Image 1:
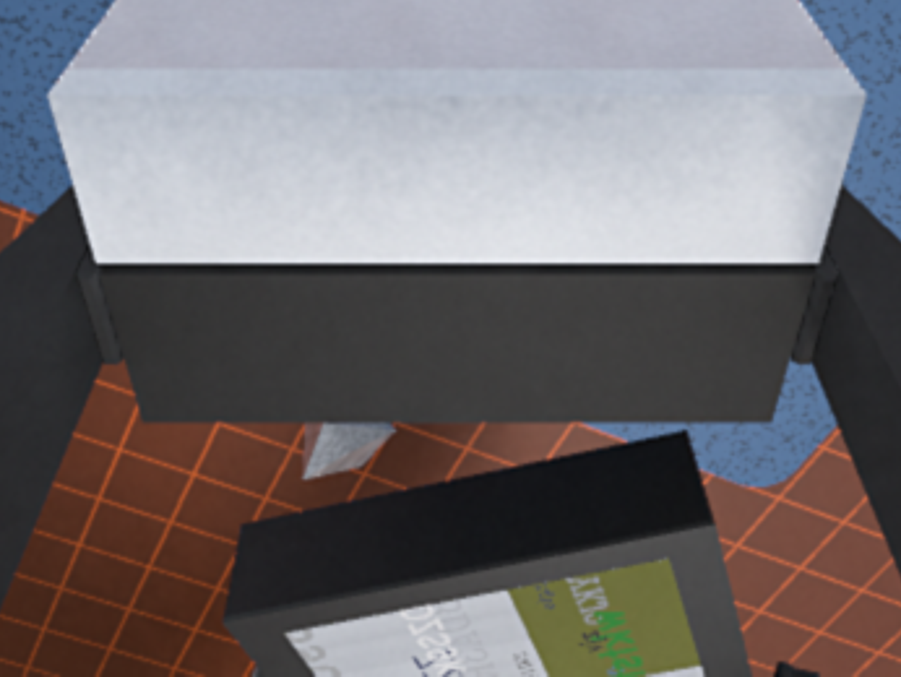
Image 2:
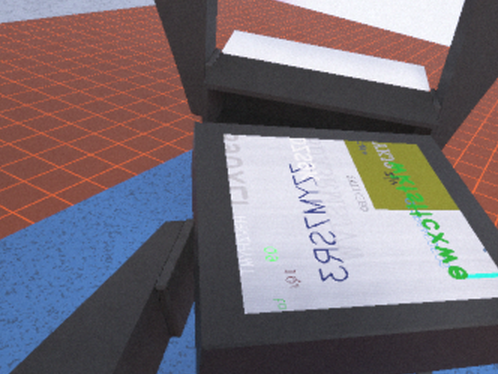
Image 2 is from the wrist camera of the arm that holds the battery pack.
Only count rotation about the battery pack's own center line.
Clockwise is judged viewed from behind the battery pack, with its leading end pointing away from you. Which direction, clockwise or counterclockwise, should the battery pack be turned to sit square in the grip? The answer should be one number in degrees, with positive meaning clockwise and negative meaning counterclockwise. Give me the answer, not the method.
-14.6
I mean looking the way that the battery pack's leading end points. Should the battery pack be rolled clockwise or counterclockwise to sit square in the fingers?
counterclockwise
